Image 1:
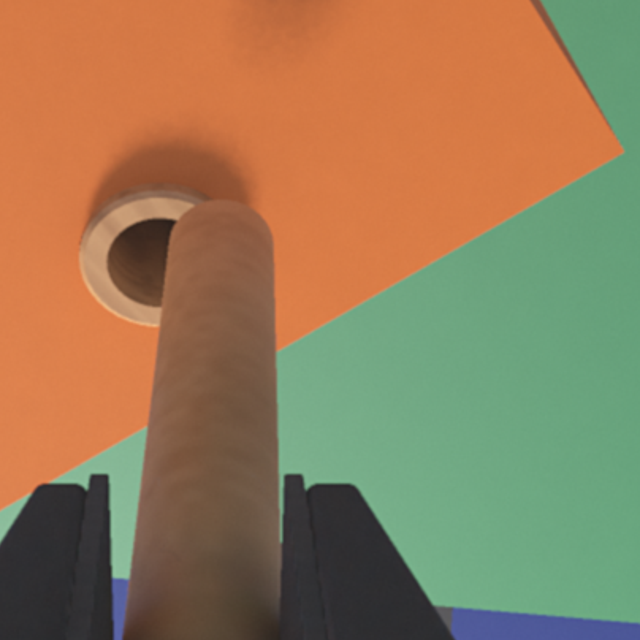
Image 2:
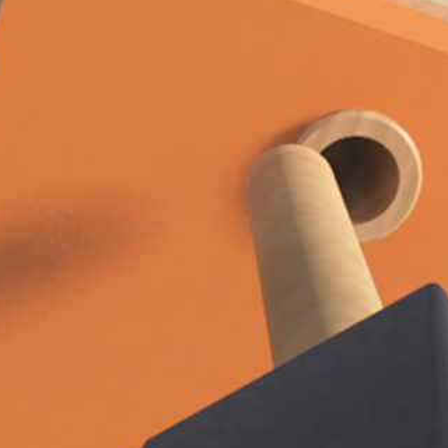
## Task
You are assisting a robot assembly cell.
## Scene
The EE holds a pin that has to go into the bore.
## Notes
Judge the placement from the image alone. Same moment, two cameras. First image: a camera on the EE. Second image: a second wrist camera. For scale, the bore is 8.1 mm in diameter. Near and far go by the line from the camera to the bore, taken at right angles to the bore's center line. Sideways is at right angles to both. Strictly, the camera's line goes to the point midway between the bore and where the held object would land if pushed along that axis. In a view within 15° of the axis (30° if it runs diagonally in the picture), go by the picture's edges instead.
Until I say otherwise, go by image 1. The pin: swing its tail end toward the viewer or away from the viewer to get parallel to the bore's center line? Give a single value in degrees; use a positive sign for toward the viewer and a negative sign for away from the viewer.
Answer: -4

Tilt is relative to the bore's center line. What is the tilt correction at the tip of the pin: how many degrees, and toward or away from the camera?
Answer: 4° toward the camera

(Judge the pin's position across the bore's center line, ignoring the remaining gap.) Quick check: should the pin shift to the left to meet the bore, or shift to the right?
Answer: It should shift to the left.

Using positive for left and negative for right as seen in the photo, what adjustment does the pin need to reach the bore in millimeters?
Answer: +4.5 mm

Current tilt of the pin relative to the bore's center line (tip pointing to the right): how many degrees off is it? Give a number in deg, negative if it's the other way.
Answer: 2

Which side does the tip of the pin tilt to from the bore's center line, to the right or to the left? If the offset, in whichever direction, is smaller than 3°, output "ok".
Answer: ok

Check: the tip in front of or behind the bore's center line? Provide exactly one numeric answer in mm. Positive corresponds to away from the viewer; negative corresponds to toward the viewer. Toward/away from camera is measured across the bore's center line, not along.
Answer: -4.6

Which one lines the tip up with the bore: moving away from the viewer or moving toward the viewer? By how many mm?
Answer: 4.6 mm away

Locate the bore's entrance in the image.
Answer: (160, 263)

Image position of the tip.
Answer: (221, 240)

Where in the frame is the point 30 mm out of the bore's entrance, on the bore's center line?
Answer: (148, 556)

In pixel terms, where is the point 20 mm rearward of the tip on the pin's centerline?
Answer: (213, 405)

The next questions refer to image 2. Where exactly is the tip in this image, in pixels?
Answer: (288, 183)

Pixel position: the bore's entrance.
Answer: (354, 180)

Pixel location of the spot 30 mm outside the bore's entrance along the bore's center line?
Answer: (442, 316)

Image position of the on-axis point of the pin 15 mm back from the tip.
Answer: (308, 258)

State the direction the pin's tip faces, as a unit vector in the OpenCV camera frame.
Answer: [-0.15, -0.33, 0.93]

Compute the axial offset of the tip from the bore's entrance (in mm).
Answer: 3.9

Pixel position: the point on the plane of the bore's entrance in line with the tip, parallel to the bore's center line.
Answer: (282, 170)

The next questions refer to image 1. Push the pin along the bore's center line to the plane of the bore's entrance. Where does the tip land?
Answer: (221, 212)

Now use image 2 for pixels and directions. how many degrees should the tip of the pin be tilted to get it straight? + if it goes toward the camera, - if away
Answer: -3°

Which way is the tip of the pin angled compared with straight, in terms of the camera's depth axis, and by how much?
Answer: Toward the camera, 3°

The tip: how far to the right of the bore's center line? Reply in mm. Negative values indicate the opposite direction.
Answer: -5.0

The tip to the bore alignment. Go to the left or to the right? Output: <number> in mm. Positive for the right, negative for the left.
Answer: 5.0
